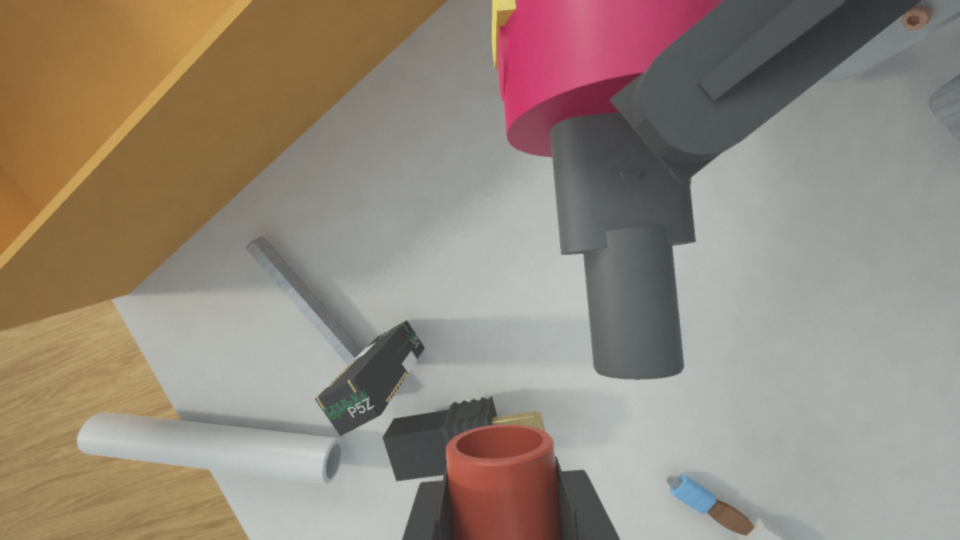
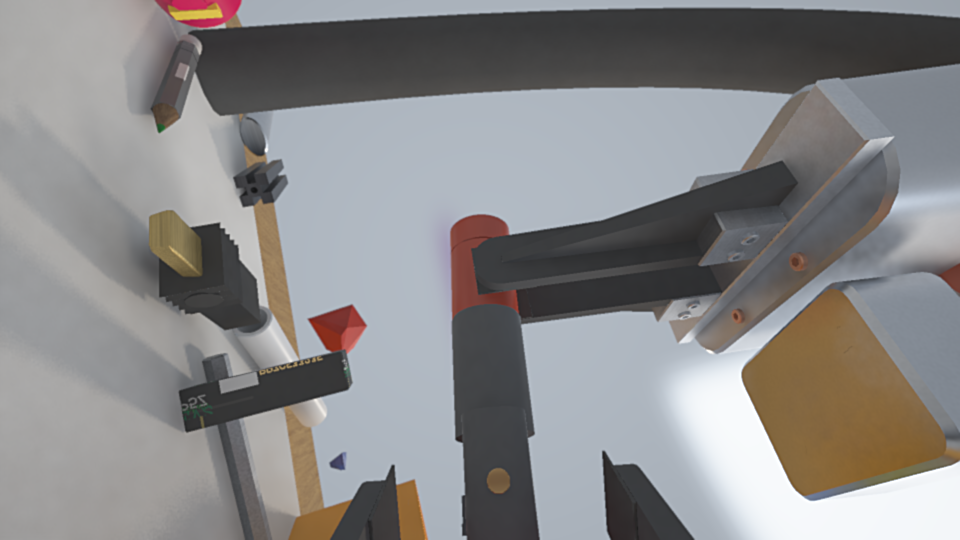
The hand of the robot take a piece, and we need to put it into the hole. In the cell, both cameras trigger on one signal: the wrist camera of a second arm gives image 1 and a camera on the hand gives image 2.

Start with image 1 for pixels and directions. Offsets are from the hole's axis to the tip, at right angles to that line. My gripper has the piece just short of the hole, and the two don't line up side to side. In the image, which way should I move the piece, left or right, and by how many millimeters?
Left, 26.5 mm
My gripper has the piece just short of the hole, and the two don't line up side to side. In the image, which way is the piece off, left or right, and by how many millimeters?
Right, 26.5 mm
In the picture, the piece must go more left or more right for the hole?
More left
